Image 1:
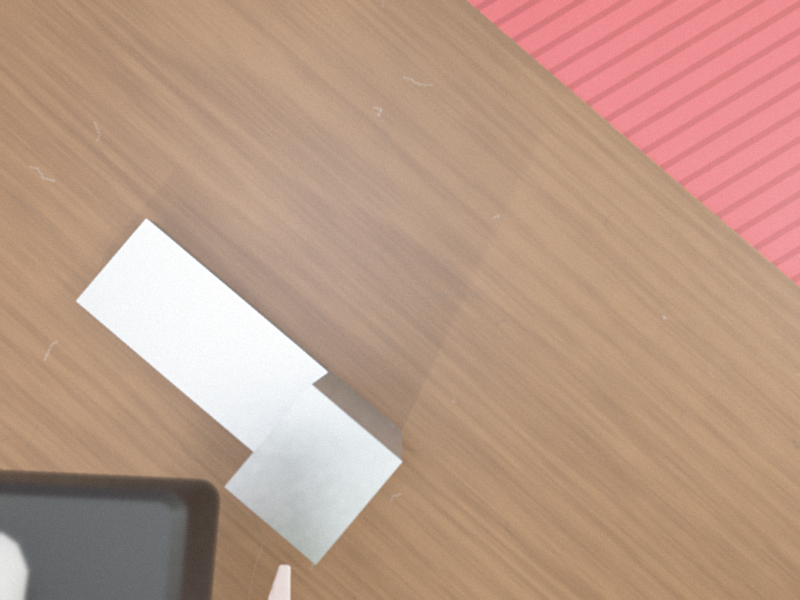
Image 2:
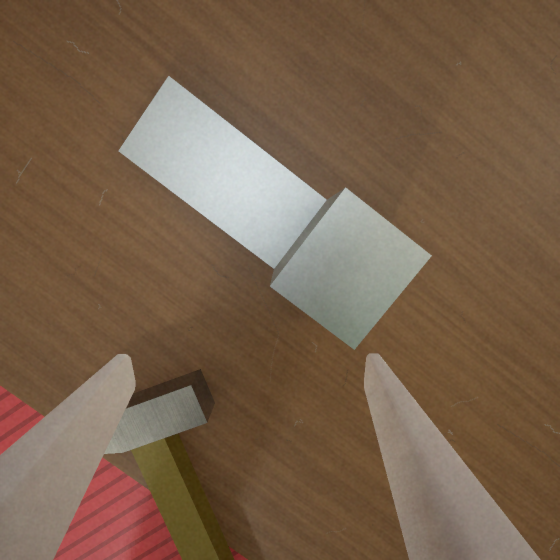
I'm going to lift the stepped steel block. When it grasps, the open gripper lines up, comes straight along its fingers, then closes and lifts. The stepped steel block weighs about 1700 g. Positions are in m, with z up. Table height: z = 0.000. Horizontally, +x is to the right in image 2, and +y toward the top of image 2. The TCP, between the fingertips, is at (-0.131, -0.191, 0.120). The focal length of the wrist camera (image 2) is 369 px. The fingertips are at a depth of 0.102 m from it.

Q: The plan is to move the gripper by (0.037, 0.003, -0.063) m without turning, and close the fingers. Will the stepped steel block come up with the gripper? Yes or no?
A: No
